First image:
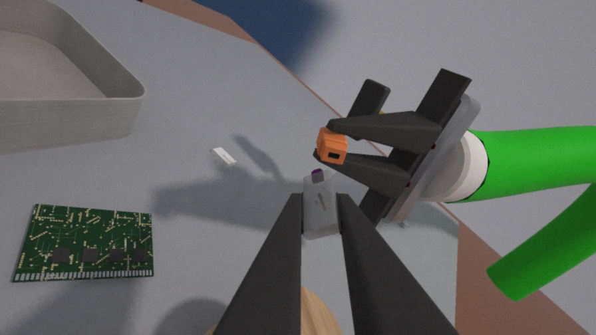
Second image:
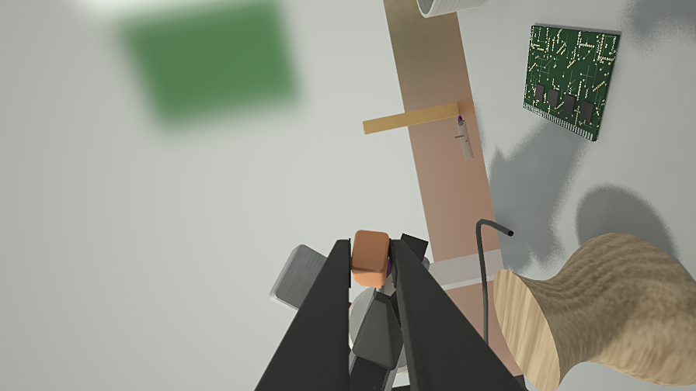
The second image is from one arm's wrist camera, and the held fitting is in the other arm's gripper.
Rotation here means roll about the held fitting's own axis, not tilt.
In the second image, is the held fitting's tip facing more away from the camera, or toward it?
Toward
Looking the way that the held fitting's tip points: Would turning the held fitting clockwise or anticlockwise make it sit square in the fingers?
Clockwise
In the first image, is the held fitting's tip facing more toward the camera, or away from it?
Away
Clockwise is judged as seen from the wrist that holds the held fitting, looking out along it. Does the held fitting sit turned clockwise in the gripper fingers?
No
